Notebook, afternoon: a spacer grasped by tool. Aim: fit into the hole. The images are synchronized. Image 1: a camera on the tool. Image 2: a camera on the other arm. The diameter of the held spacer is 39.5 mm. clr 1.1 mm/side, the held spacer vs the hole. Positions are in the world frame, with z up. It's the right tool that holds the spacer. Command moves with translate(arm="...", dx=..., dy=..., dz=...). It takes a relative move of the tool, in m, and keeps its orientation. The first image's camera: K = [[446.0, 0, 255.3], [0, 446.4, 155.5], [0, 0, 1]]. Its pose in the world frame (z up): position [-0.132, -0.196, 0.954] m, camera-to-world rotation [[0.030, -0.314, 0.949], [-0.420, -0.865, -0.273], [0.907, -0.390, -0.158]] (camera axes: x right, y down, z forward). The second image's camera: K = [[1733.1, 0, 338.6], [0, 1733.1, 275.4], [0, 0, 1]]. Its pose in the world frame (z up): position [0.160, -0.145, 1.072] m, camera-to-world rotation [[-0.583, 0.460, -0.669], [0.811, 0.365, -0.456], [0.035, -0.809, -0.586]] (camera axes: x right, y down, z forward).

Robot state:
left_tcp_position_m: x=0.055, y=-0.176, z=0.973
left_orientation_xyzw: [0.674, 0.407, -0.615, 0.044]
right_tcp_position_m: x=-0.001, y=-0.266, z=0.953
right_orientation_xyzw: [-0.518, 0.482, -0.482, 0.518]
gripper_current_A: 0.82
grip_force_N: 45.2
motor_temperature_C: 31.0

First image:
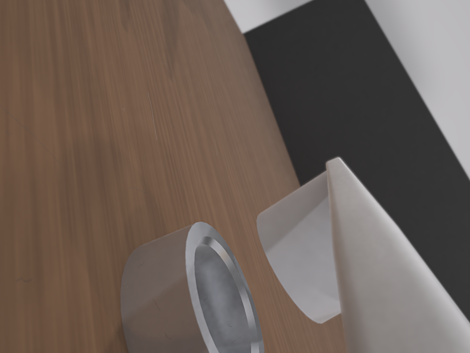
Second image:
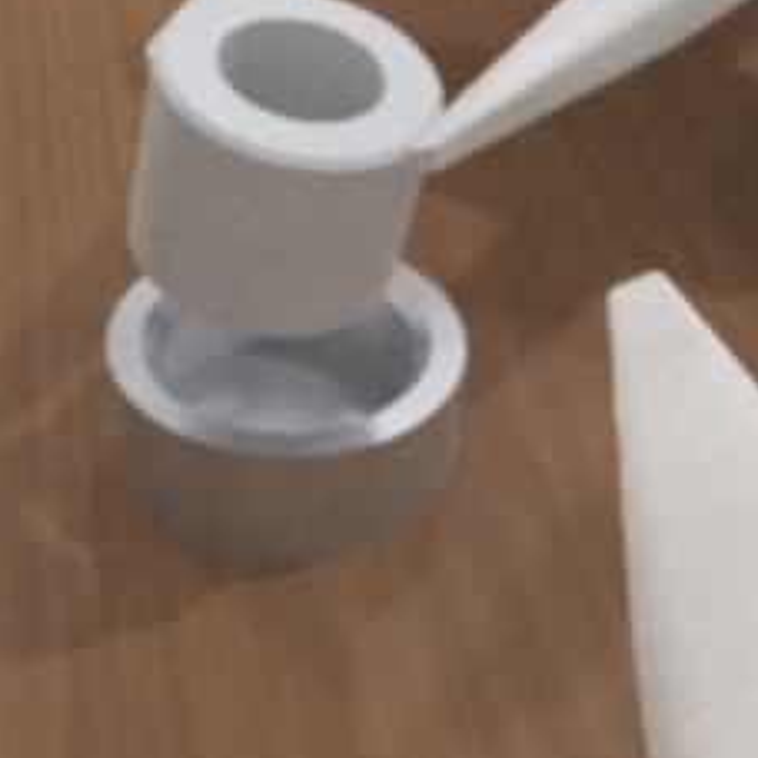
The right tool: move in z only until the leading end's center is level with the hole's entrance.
translate(arm="right", dx=0.000, dy=0.000, dz=-0.023)
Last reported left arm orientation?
[0.674, 0.407, -0.615, 0.044]
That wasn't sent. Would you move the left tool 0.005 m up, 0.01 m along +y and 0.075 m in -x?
translate(arm="left", dx=-0.075, dy=0.010, dz=0.005)
